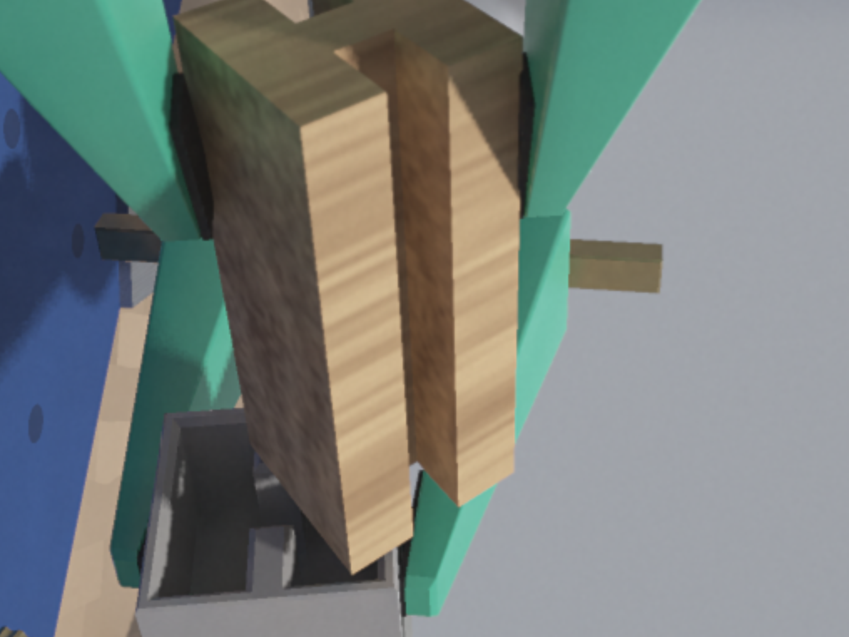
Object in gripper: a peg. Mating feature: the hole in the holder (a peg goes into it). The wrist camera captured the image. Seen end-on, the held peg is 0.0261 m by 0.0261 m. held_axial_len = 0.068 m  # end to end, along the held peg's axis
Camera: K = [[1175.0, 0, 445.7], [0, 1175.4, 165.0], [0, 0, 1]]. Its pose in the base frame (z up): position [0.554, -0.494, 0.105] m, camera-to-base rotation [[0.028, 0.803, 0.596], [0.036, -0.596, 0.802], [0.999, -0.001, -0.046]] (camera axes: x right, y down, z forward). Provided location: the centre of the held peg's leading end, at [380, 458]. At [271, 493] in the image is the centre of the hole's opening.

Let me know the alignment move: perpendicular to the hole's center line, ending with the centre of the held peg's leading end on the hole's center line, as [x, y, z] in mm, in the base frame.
[-0.1, -5.1, -14.4]
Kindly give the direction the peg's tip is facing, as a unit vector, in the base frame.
[1.00, 0.00, -0.01]
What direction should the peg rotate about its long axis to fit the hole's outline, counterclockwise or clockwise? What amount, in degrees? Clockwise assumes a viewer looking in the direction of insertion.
clockwise, 32.0 degrees
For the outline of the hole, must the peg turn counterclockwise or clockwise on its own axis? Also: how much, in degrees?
clockwise, 32.0 degrees
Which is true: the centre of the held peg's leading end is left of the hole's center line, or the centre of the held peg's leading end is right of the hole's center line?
right
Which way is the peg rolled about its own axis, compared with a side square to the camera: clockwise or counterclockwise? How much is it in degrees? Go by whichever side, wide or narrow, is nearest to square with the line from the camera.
counterclockwise, 30.3 degrees
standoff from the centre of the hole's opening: 2 mm
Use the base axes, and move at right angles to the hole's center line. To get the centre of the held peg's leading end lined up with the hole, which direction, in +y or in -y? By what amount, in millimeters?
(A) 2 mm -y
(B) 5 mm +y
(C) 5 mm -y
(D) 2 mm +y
C
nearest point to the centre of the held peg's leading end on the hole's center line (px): [270, 486]
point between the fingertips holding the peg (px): [363, 204]
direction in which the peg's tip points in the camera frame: [0.02, 0.80, 0.60]
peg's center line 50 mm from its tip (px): [355, 166]
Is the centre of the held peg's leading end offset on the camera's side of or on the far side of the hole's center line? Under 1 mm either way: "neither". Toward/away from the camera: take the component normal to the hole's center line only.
far side
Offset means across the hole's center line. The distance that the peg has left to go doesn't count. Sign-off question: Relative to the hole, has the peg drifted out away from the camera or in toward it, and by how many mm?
Out away from the camera, 2 mm
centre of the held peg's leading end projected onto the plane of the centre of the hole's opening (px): [380, 465]
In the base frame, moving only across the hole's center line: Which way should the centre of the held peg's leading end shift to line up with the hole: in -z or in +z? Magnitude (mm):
-z, 14 mm
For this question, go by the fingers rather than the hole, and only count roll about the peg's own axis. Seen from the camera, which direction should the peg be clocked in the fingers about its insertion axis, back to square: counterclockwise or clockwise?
clockwise
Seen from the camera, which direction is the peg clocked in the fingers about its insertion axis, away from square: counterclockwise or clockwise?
counterclockwise
